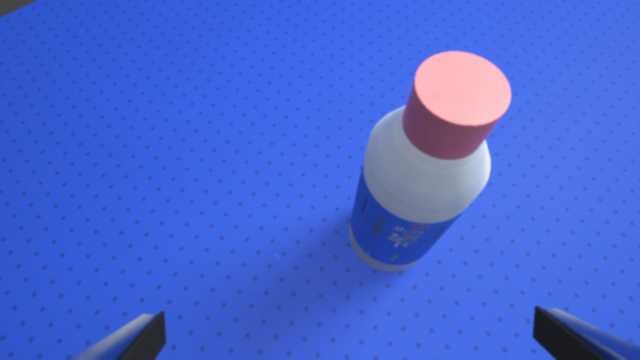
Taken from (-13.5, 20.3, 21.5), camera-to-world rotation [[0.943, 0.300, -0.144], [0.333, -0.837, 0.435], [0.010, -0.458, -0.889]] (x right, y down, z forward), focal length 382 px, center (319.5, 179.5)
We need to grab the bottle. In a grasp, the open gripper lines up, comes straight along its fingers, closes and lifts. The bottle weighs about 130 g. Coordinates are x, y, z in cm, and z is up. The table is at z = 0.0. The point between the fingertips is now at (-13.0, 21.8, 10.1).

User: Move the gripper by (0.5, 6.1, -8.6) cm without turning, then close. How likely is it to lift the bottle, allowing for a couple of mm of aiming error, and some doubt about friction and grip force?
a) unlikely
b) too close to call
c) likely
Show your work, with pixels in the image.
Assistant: Open fingertips: (284, 236) and (472, 234)
Their height above the table: 1.5 cm
Way in: clear.
The fingers overlap it by 3.5 cm from their tips.
Width at the pads: 4.5 cm
Once gripped, the pads press on it about 10° from head-on.
Weight: about 130 g
Center of mass: (408, 192)
The pads can hold that.
Answer: c
